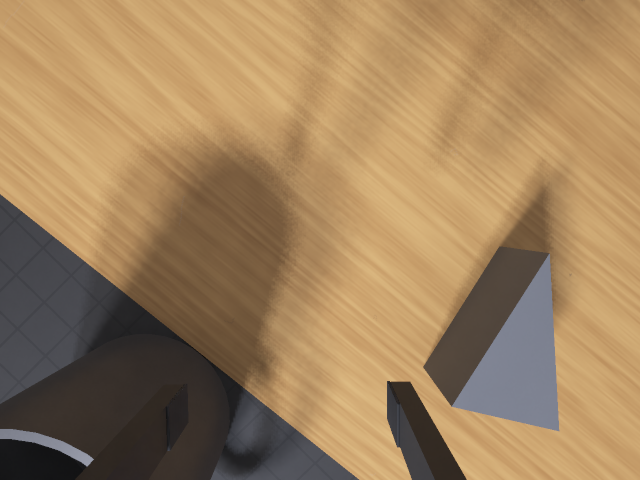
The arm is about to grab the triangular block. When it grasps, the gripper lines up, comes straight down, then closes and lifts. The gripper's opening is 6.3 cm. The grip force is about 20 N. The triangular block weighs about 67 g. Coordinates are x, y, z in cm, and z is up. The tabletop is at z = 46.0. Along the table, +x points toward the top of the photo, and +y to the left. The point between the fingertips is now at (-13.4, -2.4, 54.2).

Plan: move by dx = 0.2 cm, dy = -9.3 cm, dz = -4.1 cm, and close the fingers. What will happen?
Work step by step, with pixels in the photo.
Open fingertips: (439, 351) and (587, 349)
Their height above the table: 4.1 cm
Way in: clear.
The fingers overlap it by 0.2 cm from their tips.
Width at the pads: 3.3 cm
Once gripped, the pads press on it about 20° from head-on.
Weight: about 67 g
Center of mass: (495, 347), 0.5 cm horizontally from the middle of where it's gripped
The pads can hold that.
Answer: It's held firmly, and lifts cleanly.

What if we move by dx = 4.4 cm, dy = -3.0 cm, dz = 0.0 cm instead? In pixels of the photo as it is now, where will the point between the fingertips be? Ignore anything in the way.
(382, 262)

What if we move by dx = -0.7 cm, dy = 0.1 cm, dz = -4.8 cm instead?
(294, 364)

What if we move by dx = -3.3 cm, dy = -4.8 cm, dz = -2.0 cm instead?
(419, 461)
